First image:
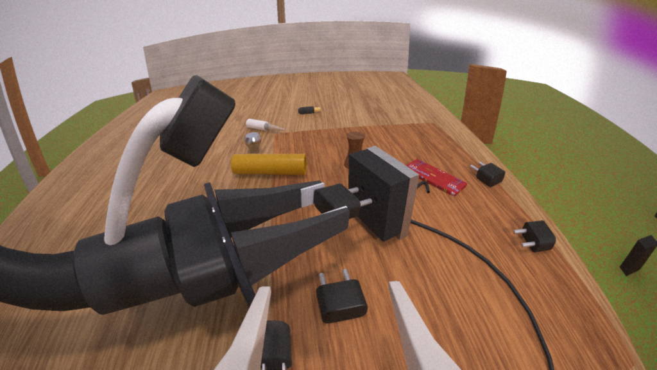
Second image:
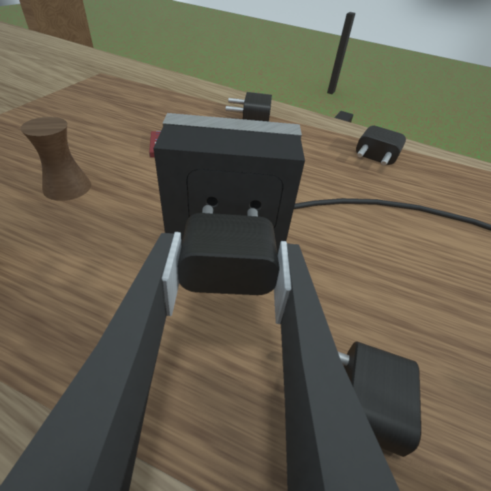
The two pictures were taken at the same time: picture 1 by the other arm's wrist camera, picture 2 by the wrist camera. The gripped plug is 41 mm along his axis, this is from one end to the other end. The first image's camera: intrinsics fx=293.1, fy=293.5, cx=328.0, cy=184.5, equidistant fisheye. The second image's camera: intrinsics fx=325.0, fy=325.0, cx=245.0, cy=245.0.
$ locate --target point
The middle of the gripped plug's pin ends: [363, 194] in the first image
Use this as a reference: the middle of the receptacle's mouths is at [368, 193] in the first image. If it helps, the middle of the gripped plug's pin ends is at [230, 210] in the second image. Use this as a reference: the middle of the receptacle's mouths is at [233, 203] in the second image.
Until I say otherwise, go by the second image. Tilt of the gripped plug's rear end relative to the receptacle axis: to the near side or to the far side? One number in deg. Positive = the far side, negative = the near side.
-7.0

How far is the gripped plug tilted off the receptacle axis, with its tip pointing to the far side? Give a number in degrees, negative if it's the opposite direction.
+7.0

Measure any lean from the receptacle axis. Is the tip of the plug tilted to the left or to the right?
The tip is tilted to the left.
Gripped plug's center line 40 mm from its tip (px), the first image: [324, 206]
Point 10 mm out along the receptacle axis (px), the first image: [359, 197]
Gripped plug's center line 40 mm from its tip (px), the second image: [228, 275]
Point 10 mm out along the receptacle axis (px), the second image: [232, 218]
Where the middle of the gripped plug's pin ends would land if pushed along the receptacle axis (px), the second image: [230, 204]
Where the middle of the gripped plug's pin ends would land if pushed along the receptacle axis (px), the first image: [367, 193]

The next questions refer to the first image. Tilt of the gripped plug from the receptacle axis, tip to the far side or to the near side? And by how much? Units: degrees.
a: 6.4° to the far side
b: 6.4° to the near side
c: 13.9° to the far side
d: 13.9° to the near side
a

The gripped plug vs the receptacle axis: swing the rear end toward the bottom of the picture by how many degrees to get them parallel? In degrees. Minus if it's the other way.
+3.6

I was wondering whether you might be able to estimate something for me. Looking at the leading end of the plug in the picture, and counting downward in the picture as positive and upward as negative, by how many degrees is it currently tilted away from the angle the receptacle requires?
+3.6°
